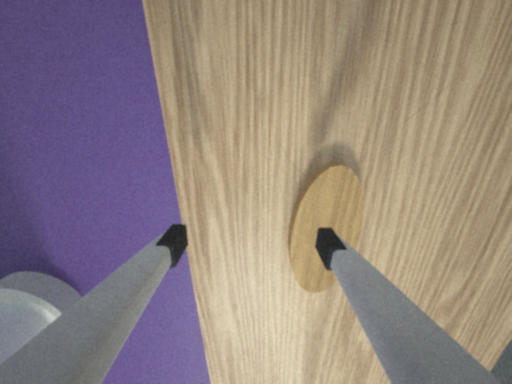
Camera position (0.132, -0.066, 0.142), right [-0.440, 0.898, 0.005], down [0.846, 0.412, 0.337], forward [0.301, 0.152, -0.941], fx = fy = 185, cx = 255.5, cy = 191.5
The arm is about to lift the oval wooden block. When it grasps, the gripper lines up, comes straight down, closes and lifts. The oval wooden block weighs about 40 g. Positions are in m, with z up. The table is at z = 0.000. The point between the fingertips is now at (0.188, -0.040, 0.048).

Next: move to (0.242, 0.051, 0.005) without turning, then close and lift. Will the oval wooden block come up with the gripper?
No.

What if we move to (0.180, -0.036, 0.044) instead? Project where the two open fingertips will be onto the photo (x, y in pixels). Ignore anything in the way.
(199, 223) and (325, 226)

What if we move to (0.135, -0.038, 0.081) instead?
(211, 171) and (435, 177)
